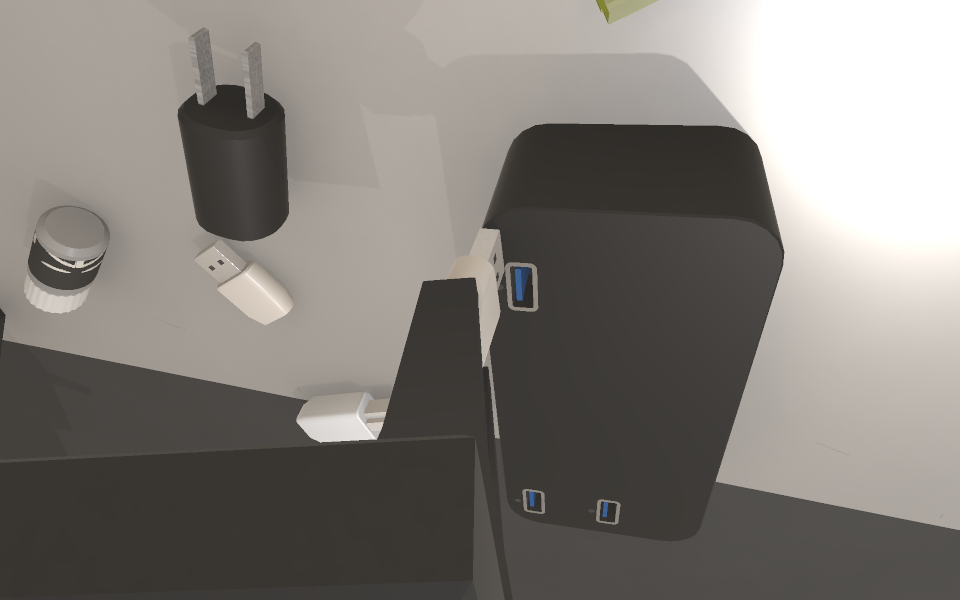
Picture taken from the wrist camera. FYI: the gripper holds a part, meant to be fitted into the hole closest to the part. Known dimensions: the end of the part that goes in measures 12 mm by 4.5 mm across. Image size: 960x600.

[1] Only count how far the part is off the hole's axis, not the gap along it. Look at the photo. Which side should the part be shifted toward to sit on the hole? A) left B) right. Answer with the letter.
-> B
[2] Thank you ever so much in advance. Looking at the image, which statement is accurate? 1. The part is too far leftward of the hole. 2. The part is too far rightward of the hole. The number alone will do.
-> 1
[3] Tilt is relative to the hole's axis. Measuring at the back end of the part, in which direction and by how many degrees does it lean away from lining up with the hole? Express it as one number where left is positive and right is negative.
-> +3°
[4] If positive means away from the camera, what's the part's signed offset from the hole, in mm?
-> -9.3 mm
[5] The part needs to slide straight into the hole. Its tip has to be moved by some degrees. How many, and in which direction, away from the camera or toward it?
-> 5 degrees, away from the camera.
